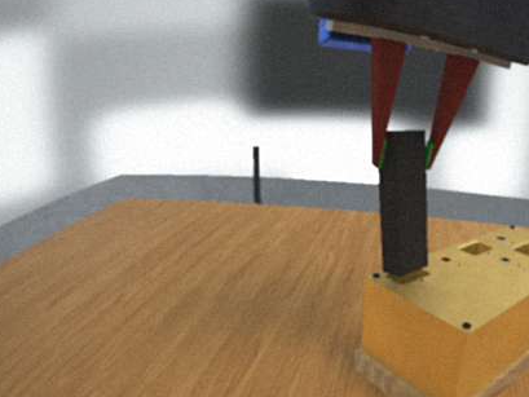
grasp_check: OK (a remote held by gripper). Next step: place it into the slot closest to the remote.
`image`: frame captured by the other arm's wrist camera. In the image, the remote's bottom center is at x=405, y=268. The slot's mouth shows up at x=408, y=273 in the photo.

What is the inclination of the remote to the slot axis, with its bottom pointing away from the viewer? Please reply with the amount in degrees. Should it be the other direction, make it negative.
-5

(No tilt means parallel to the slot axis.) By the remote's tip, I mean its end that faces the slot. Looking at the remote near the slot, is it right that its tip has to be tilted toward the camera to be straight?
No

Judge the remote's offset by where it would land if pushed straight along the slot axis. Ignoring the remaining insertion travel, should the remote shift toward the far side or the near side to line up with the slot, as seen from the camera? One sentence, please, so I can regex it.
It should shift toward the far side.

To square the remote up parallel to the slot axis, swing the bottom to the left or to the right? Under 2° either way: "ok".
Left

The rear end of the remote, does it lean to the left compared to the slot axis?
Yes

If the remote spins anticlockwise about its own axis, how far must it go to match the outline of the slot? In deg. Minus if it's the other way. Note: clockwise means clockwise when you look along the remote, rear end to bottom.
-1

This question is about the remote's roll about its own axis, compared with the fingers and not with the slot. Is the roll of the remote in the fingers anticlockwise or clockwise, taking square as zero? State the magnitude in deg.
Anticlockwise, 16°
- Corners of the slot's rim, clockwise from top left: x=383, y=274, x=413, y=263, x=432, y=272, x=402, y=284
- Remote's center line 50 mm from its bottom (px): x=403, y=197
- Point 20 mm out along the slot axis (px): x=410, y=247
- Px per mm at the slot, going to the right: 1.4
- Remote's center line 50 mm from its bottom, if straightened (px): x=412, y=199
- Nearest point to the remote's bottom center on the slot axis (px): x=409, y=265
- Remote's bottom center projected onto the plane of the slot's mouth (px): x=404, y=276
